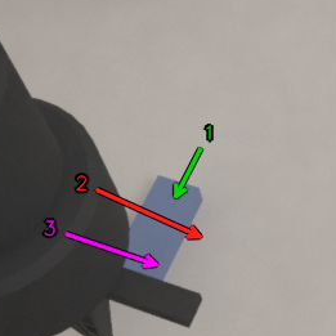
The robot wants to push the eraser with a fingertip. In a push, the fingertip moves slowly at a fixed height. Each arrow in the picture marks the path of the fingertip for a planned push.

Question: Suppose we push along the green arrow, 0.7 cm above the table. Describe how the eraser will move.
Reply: It slides along with almost no turn.
